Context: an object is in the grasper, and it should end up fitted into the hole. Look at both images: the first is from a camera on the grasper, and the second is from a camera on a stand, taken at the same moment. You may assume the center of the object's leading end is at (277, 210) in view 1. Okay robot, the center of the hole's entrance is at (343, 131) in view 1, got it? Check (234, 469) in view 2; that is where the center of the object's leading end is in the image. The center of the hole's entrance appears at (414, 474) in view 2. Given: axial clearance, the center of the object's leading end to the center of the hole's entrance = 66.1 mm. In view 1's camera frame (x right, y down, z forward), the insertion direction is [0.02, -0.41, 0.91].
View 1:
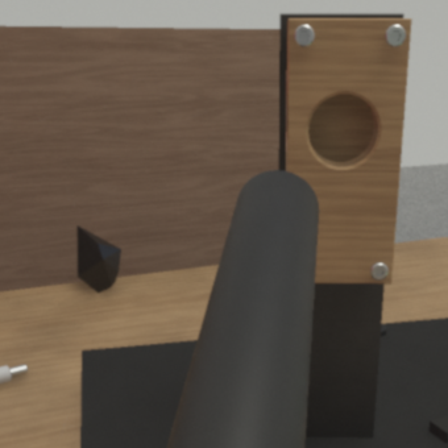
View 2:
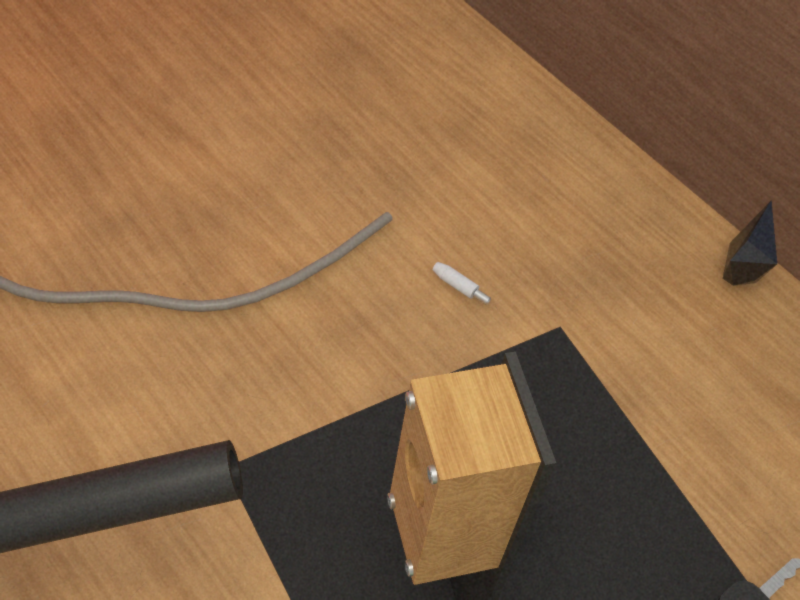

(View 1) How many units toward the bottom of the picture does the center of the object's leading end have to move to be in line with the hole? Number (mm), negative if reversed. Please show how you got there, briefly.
Tip at (277, 210), hole at (343, 131)
Gap along the axis ≈ 66.1 mm
Pushed straight in, it lands at (278, 172)
Its miss has a component of 41.5 px toward the bottom of the picture
Scale that way ≈ 2.81 px/mm
Offset = 41.5 / 2.81 = 14.8 mm
So: -14.8
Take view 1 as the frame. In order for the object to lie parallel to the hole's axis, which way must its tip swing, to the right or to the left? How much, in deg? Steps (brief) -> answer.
Tip at (277, 210)
50 mm back along its center line: (261, 305)
If it were straight, that would be at (276, 257)
The difference has a component of 15.3 px to the left
At about 4.45 px/mm, that's 15.3 / 4.45 = 3.4 mm
Its rear end leans asin(3.4 / 50) = 4° that way, so its tip points to the right
So: 4 degrees left
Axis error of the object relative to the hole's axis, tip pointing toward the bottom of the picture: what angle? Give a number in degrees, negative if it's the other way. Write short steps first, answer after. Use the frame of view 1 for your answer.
Tip at (277, 210)
50 mm back along its center line: (261, 305)
If it were straight, that would be at (276, 257)
The difference has a component of 49.4 px toward the bottom of the picture
At about 4.27 px/mm, that's 49.4 / 4.27 = 11.6 mm
Its rear end leans asin(11.6 / 50) = 13° that way, so its tip points toward the top of the picture
So: -13
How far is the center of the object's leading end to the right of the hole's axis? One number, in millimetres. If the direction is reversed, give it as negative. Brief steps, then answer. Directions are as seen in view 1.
Tip at (277, 210), hole at (343, 131)
Gap along the axis ≈ 66.1 mm
Pushed straight in, it lands at (278, 172)
Its miss has a component of 64.2 px to the left
Scale that way ≈ 2.72 px/mm
Offset = 64.2 / 2.72 = 23.6 mm
So: -23.6
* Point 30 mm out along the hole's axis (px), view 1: (351, 141)
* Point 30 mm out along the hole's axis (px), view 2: (338, 488)
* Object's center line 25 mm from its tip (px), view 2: (173, 483)
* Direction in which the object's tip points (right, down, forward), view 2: [0.97, -0.22, -0.01]
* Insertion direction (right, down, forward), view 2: [0.97, -0.14, 0.22]
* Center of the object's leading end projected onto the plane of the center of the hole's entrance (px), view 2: (396, 440)
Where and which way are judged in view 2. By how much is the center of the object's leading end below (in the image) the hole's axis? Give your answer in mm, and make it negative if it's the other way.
-14.5
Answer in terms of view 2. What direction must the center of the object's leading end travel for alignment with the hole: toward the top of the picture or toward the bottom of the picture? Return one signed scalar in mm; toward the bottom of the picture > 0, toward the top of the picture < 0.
14.5
